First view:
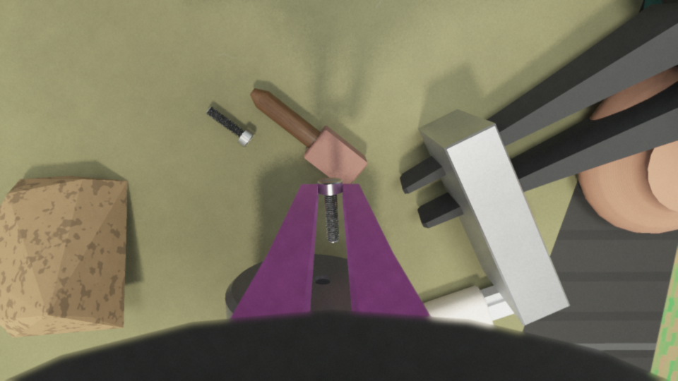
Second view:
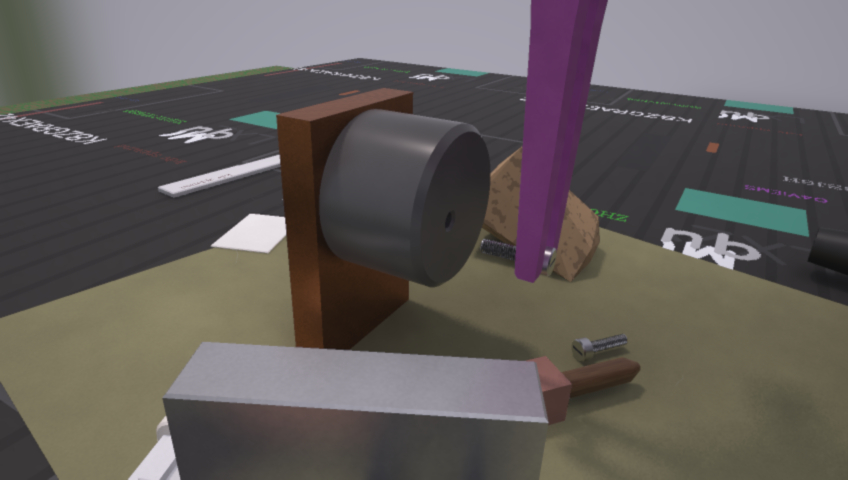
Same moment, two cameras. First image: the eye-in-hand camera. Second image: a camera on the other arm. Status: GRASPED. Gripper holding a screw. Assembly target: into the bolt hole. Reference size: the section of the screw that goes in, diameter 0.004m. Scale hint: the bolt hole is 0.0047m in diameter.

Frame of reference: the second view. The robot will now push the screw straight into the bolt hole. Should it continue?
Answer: Not yet. Swing the screw's tail end 3° nearer to the camera, pivoting on its tip. Shift the screw 4.4 mm toward the top of the picture and 1.5 mm further from the camera. Then push it straight in.
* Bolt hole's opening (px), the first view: [322, 279]
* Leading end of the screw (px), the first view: [333, 240]
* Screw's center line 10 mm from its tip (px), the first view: [331, 209]
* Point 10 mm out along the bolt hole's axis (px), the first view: [322, 250]
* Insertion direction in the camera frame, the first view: [0.00, 0.96, 0.27]
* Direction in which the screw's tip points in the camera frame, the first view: [0.05, 0.96, 0.27]
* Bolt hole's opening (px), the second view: [450, 220]
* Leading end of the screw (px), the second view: [482, 245]
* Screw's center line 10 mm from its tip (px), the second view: [517, 254]
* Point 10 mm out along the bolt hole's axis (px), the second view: [482, 228]
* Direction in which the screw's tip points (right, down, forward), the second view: [-0.89, -0.22, 0.40]
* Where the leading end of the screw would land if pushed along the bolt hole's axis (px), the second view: [444, 235]
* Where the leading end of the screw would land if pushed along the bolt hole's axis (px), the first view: [333, 275]
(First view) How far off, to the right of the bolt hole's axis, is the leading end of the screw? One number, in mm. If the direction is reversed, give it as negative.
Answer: +3.3
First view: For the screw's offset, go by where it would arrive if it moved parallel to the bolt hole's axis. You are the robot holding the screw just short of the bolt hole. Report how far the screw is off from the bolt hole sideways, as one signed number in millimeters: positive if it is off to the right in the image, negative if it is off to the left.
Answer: +3.3 mm
